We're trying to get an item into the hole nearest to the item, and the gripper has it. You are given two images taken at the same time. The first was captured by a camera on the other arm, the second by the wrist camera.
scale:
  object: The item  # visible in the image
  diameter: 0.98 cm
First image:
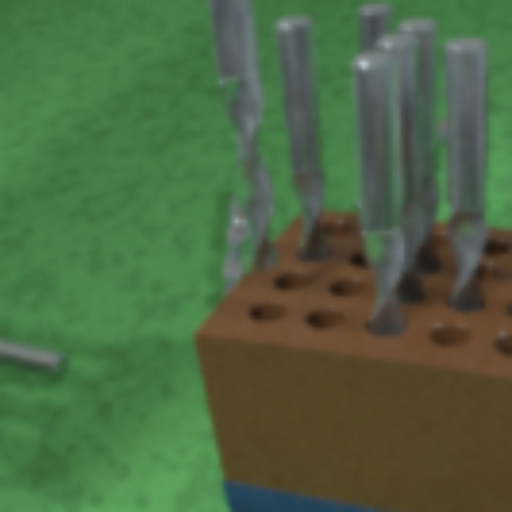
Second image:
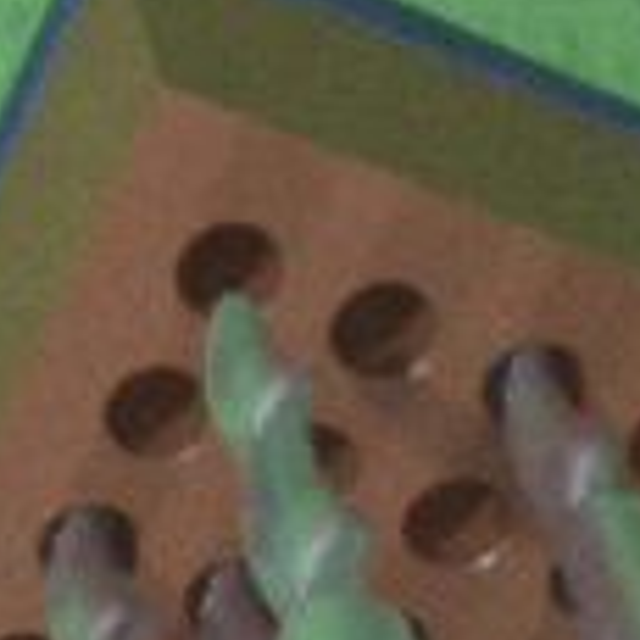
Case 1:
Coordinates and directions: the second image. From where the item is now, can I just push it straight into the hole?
Yes. It's lined up and straight, so guide it straight in.
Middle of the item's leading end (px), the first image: (262,265)
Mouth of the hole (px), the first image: (268,310)
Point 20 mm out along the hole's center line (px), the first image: (259,242)
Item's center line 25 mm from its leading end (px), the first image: (251,175)
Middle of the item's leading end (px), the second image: (249,337)
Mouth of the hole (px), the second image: (231,275)
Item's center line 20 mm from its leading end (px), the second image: (281,444)
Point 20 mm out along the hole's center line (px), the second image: (260,371)
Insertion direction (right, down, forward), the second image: [0.00, -0.43, 0.90]
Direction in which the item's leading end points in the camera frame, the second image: [0.01, -0.43, 0.90]
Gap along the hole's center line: 13.3 mm
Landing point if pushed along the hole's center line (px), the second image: (230,276)
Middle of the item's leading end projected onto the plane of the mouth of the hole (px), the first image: (268,310)
